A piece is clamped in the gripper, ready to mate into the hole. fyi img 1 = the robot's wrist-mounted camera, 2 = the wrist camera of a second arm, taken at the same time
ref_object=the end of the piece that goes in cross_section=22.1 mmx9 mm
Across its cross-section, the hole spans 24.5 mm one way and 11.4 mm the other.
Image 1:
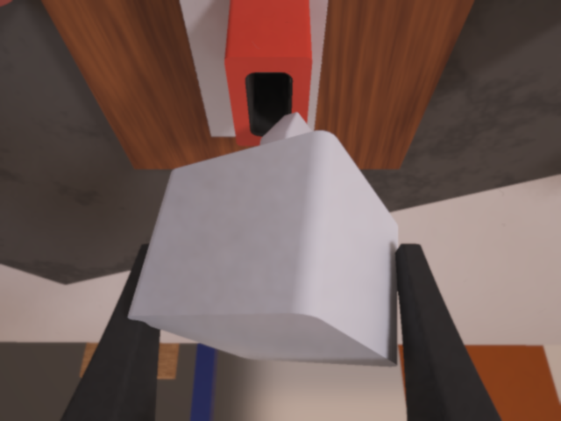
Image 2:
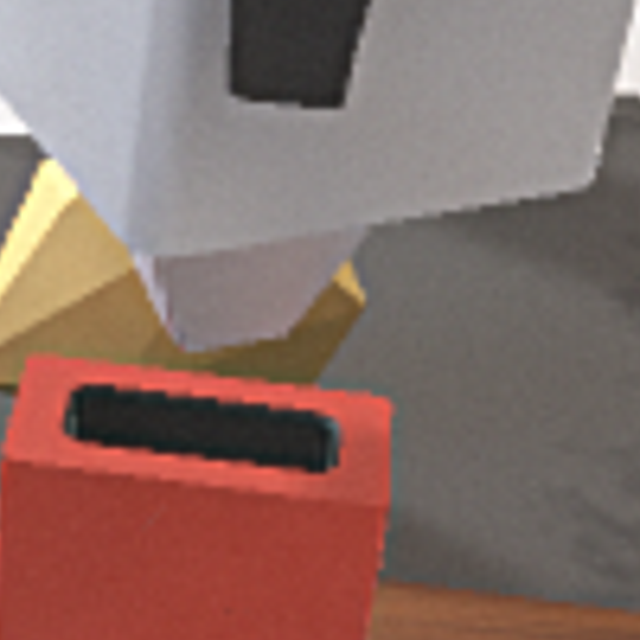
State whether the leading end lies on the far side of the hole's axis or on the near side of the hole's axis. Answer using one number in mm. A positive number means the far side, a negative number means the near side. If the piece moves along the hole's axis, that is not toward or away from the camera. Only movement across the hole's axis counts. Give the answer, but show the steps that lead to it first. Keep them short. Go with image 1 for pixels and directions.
Image 1: leading end at (300, 126), hole at (269, 107)
Image 2: leading end at (227, 331), hole at (202, 427)
Let g be the gap along the axis, d the offset away from image 1's camera, and s the offset to the right in image 1
s ≈ 8.5 mm
In image 1 it looks 5.0 mm out along the axis: 0.73 g + 0.68 d - 0.03 s = 5.0
In image 2 it looks 1.2 mm across the axis (right is positive): 1.0 d - 0.01 s = 1.2
Solving: g = 6.0 mm, d = 1.3 mm
Answer: +1.3

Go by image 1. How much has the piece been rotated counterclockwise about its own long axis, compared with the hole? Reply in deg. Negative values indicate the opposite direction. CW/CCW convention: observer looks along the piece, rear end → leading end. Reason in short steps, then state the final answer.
Across its leading end, its midline runs from (293, 128) to (307, 124)
Matched to the hole, that would run from (292, 125) to (307, 127)
So it's rolled about 31° counterclockwise
Answer: +31

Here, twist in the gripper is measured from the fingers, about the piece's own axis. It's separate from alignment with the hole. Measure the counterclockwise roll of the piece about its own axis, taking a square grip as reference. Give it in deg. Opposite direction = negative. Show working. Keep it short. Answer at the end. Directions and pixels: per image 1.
Across its leading end, its midline runs from (293, 128) to (307, 124)
Square in the fingers, that would run from (292, 125) to (307, 127)
So it's rolled about 31° counterclockwise
Answer: +31

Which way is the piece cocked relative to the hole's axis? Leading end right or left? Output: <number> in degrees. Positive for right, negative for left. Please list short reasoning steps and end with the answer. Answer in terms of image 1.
Leading end at (300, 126)
50 mm back along its center line: (275, 300)
If it were straight, that would be at (304, 301)
The difference has a component of 29.2 px left
At about 4.45 px/mm, that's 29.2 / 4.45 = 6.6 mm
Its rear end leans asin(6.6 / 50) = 8° that way, so its leading end points right
Answer: +8

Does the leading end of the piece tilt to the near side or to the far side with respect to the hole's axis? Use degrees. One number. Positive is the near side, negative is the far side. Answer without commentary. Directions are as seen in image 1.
+1

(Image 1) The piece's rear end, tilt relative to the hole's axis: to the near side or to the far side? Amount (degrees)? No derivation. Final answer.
Far side, 1 deg

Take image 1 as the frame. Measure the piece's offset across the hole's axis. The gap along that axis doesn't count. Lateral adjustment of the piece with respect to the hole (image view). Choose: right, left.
Left

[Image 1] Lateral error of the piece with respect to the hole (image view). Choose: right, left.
Right

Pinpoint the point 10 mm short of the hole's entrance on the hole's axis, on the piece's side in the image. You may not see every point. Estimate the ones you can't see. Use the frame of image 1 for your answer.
(269, 135)

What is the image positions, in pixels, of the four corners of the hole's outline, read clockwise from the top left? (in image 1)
(246, 74), (290, 74), (289, 135), (252, 135)

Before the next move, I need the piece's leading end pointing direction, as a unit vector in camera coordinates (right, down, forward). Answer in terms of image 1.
[0.13, -0.88, 0.45]

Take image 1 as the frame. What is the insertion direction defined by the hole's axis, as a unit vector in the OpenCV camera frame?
[0.00, -0.88, 0.47]

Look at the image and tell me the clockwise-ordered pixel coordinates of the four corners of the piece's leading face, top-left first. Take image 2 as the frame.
(164, 328), (267, 309), (289, 334), (185, 353)

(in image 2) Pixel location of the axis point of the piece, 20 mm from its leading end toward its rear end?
(255, 144)

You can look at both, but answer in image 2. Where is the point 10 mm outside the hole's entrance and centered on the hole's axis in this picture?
(214, 329)

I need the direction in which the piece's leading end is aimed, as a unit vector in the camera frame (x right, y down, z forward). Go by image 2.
[-0.08, 0.77, 0.64]

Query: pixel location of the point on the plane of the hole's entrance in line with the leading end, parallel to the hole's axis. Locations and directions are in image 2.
(219, 388)

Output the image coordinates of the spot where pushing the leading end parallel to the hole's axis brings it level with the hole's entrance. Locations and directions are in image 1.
(299, 110)
